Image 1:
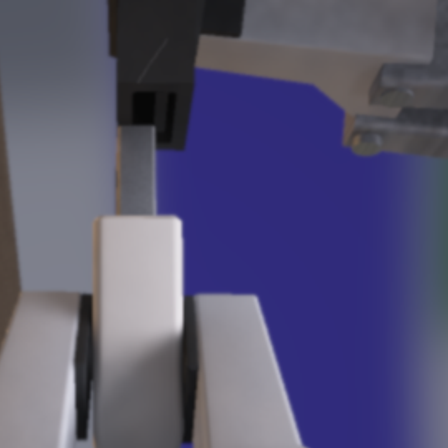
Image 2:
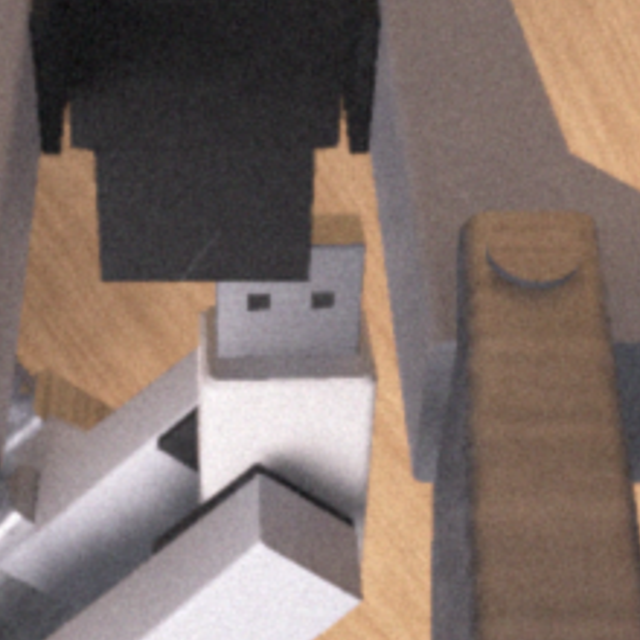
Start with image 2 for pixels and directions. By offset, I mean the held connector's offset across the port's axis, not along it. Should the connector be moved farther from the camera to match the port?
No

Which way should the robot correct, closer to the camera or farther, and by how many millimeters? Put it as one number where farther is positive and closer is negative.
-2 mm

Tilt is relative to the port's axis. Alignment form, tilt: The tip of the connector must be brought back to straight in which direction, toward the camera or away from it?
The tip must be brought back 1.7° toward the camera.

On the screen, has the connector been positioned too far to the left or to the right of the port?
It has been positioned too far to the right.

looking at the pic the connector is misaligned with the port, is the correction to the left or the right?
to the left

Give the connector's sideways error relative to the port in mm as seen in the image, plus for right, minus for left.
+7 mm
